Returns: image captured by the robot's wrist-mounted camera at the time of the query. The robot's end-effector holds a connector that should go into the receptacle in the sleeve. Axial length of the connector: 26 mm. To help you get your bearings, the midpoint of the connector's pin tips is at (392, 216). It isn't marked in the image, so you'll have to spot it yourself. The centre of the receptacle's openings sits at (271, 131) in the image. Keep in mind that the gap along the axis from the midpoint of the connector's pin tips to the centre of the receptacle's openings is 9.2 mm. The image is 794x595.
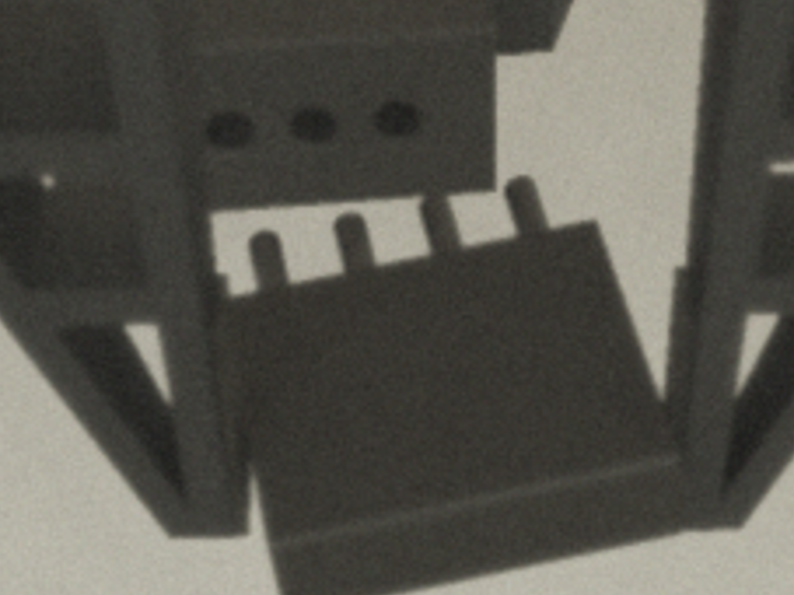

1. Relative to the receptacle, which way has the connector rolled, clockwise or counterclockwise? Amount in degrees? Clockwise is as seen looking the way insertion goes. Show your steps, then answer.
Across its tip, its midline runs from (249, 246) to (534, 185)
Matched to the receptacle, that would run from (247, 235) to (534, 196)
So it's rolled about 5° counterclockwise
So: counterclockwise, 5°
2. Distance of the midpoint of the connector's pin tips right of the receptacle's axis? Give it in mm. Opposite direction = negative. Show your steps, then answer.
Tip at (392, 216), receptacle at (271, 131)
Gap along the axis ≈ 9.2 mm
Pushed straight in, it lands at (380, 118)
Its miss has a component of 109.1 px right
Scale that way ≈ 16.43 px/mm
Offset = 109.1 / 16.43 = 6.6 mm
So: 6.6
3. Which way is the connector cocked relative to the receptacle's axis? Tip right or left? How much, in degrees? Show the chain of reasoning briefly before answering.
Tip at (392, 216)
20 mm back along its center line: (457, 456)
If it were straight, that would be at (421, 460)
The difference has a component of 35.8 px right
At about 18.92 px/mm, that's 35.8 / 18.92 = 1.9 mm
Its rear end leans asin(1.9 / 20) = 5° that way, so its tip points left
So: left, 5°
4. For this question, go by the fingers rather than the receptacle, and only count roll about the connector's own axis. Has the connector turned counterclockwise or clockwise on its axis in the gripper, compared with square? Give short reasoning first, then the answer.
Across its tip, its midline runs from (249, 246) to (534, 185)
Square in the fingers, that would run from (247, 235) to (534, 196)
So it's rolled about 5° counterclockwise
So: counterclockwise
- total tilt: 5°
